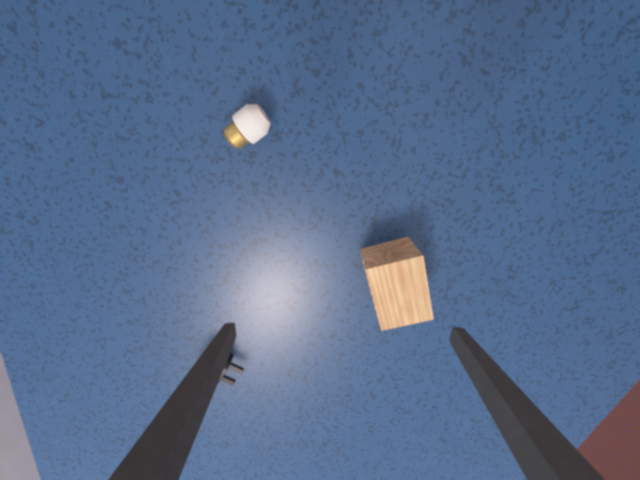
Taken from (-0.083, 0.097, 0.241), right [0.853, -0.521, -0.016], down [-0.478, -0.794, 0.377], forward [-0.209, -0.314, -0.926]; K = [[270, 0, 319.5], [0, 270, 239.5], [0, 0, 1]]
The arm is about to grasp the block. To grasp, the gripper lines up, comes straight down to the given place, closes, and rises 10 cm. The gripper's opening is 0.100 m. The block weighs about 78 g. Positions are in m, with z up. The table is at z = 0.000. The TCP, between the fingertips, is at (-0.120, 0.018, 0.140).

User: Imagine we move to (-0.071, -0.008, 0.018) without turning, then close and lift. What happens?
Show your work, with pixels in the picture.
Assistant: Open fingertips: (341, 231) and (455, 233)
Their height above the table: 0.018 m
Way in: clear.
Between the pads: nothing. They close 0.006 m to the side of it.
Answer: The fingers miss it, and close on air.
